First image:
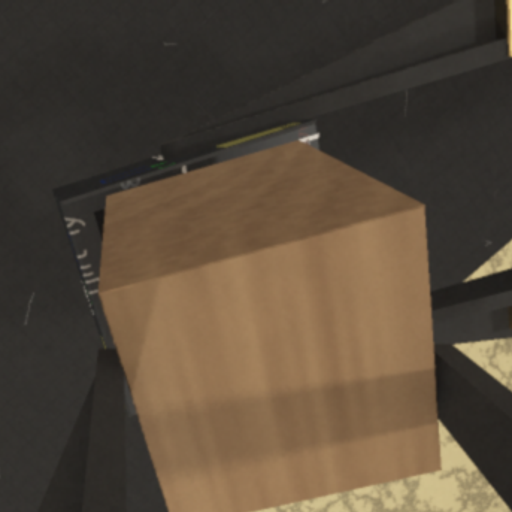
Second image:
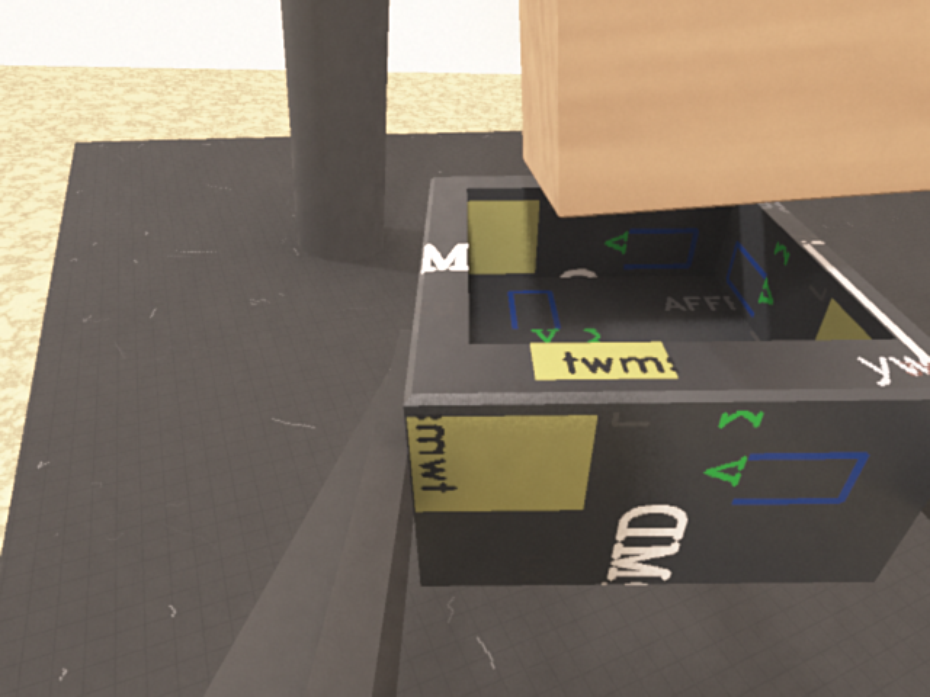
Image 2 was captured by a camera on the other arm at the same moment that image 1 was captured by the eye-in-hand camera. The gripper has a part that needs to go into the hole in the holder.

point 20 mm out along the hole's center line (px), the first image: (232, 291)
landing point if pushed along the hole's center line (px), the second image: (679, 246)
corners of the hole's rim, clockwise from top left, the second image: (466, 188), (737, 184), (897, 339), (468, 344)
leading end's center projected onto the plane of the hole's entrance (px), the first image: (206, 250)
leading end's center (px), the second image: (696, 170)

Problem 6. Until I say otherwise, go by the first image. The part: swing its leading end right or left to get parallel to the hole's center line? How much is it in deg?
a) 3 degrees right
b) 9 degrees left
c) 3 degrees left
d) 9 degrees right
b
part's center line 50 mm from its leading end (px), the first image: (254, 329)
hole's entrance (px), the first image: (212, 275)
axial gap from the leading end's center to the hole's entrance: 0.0141 m
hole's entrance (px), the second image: (633, 246)
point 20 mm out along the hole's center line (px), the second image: (651, 135)
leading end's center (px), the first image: (220, 259)

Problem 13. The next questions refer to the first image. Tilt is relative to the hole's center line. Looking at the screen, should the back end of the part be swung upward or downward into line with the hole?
upward

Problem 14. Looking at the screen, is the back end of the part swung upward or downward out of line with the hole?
downward

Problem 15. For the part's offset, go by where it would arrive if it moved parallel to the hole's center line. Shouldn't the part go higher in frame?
No

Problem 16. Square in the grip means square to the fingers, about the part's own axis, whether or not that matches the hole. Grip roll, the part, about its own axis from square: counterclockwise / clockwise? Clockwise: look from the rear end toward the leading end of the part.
counterclockwise
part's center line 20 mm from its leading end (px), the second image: (707, 37)
